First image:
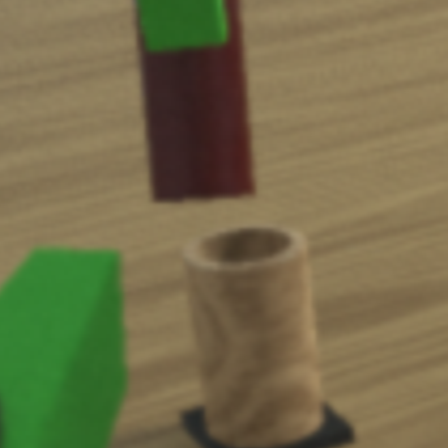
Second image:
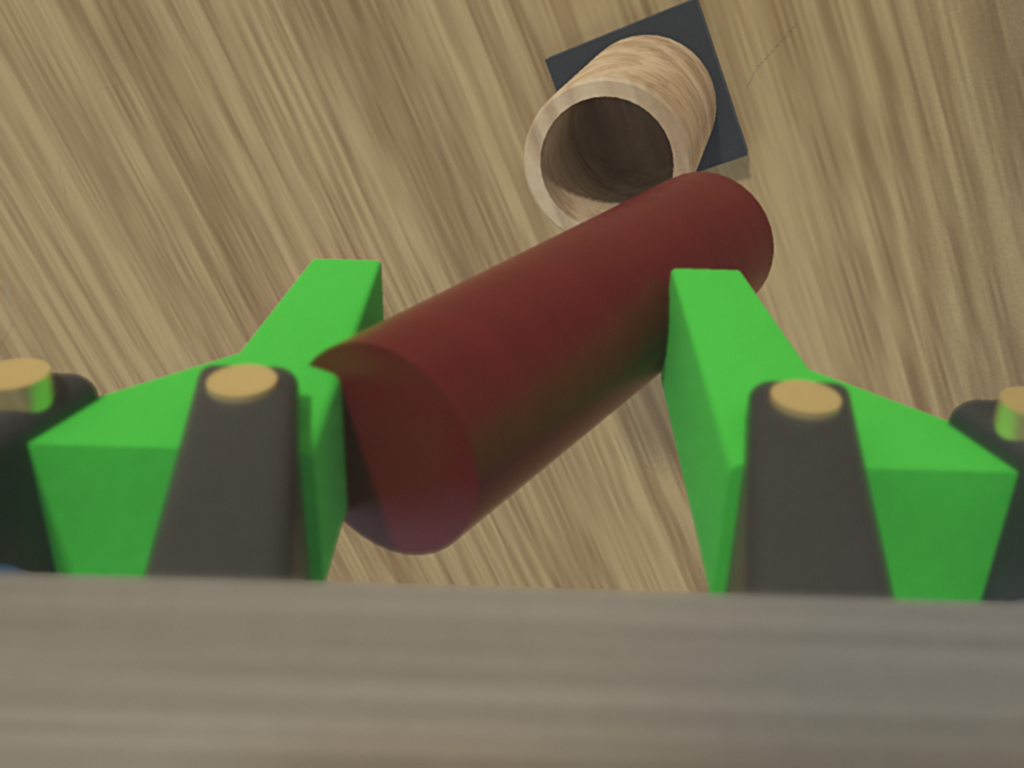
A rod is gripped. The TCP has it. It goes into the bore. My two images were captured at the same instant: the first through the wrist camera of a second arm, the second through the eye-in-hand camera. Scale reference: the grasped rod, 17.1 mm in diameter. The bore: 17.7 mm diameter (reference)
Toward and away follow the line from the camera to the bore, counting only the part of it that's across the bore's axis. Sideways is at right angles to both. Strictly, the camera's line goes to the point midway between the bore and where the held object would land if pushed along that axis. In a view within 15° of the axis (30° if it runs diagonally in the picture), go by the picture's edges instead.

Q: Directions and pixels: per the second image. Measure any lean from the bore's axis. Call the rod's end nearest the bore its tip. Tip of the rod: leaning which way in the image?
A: Right

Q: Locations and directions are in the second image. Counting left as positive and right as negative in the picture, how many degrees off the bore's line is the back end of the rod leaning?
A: 17°

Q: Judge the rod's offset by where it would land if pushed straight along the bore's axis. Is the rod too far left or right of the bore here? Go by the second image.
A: right

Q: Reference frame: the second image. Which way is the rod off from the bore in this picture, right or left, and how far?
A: Right, 15.1 mm

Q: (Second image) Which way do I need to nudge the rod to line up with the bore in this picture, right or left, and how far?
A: Left, 15.1 mm
